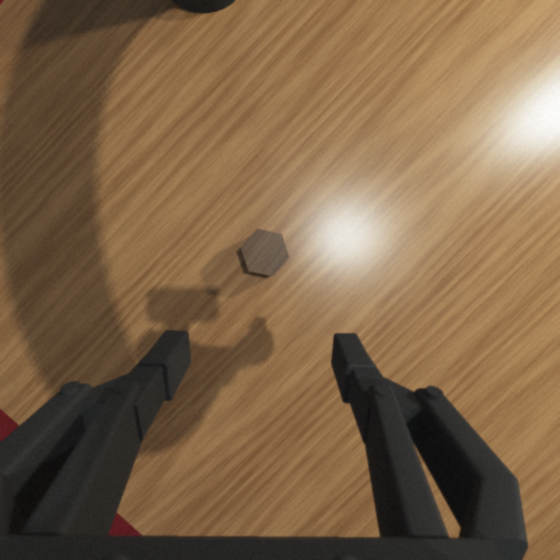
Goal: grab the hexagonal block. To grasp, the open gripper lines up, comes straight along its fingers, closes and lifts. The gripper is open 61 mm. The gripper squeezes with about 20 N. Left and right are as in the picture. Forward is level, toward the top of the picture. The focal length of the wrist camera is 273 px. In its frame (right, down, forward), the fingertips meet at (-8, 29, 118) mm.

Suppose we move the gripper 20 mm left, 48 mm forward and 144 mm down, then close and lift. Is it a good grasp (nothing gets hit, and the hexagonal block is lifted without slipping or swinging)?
No.
